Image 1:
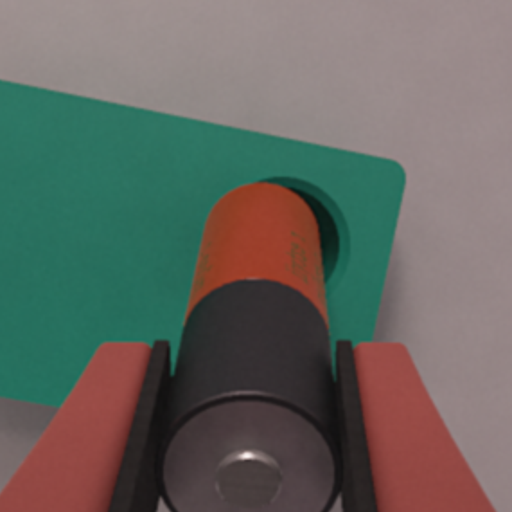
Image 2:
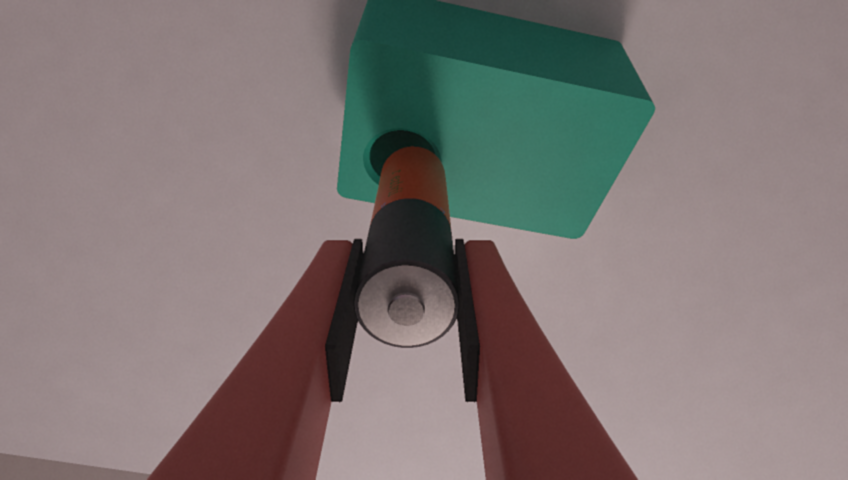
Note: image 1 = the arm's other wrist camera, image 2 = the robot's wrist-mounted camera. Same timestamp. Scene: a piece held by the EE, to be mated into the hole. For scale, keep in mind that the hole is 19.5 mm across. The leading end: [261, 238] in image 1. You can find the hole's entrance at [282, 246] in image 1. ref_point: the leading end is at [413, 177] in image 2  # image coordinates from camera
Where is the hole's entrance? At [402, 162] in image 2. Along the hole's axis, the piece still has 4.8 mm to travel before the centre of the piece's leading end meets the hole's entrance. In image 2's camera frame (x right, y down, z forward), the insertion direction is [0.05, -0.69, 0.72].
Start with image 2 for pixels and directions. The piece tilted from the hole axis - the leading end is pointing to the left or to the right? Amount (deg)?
Left, 0.7°

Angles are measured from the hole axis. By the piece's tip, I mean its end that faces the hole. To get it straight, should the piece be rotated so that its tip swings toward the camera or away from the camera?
Toward the camera

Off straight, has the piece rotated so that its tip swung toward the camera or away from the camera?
Away from the camera

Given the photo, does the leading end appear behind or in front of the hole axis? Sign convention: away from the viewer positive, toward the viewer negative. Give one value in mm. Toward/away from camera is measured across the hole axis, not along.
1.3

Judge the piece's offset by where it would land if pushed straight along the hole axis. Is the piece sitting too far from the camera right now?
Yes
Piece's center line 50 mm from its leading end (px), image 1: [253, 396]
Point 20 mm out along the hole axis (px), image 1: [289, 255]
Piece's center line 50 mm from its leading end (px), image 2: [408, 264]
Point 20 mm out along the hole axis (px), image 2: [396, 207]
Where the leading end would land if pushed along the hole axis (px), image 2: [414, 167]
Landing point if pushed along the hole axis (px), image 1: [260, 236]
